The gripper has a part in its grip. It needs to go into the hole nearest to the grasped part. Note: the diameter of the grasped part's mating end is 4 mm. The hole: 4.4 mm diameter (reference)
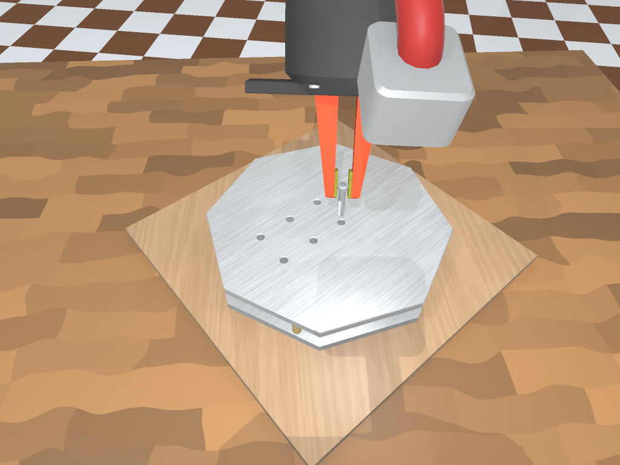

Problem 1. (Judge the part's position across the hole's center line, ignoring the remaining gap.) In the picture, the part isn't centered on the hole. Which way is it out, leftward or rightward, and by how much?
Leftward, 0.9 mm
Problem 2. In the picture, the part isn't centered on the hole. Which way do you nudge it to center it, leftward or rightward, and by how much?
Rightward, 0.9 mm
